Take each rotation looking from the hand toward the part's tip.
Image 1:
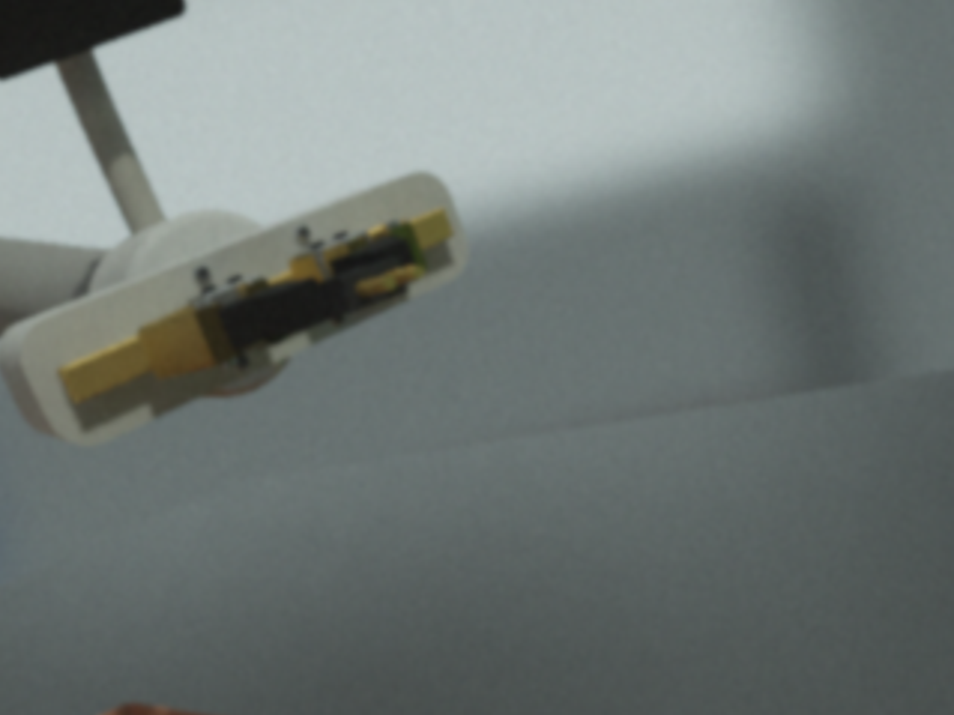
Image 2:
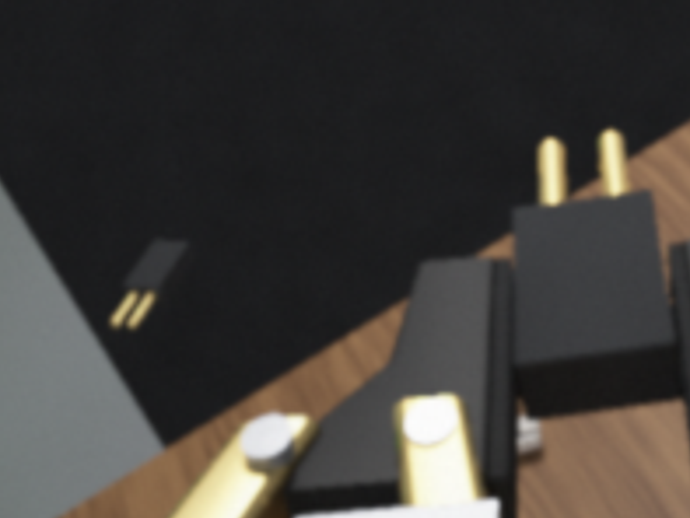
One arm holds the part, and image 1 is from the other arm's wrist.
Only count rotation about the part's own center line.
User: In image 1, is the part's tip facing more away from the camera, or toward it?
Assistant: toward
